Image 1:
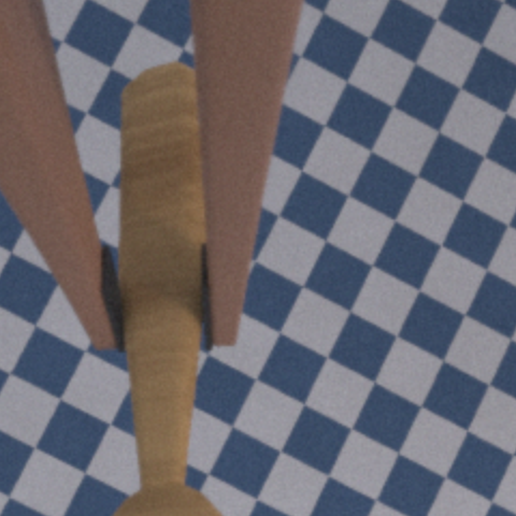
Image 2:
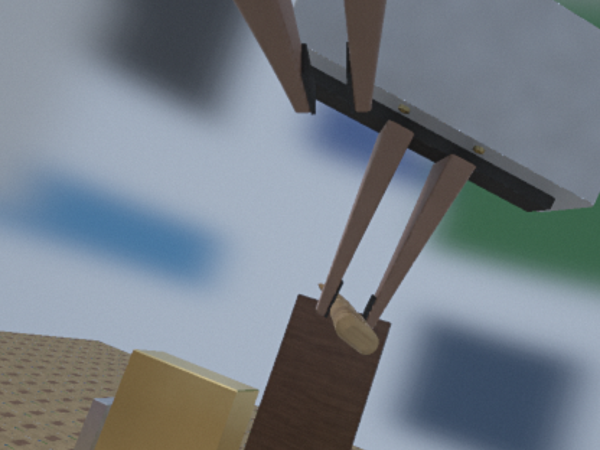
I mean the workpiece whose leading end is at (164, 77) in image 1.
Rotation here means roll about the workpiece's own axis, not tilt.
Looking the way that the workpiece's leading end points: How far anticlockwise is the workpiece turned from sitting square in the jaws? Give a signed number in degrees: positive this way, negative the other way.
13.8

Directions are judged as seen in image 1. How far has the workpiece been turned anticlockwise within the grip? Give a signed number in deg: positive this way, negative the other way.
13.8

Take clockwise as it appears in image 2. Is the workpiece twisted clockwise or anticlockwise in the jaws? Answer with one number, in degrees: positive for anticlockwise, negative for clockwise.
-13.8

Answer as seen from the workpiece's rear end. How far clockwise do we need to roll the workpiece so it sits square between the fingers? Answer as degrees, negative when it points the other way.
13.8
